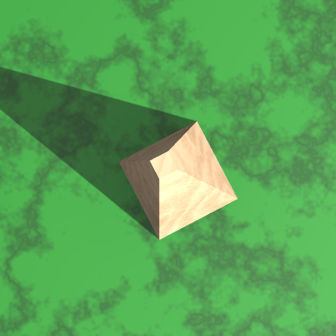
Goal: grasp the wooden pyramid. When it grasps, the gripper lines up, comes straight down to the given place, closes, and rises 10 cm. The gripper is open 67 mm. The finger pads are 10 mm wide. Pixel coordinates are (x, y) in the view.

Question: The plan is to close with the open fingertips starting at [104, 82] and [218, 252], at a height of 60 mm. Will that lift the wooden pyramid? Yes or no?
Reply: Yes
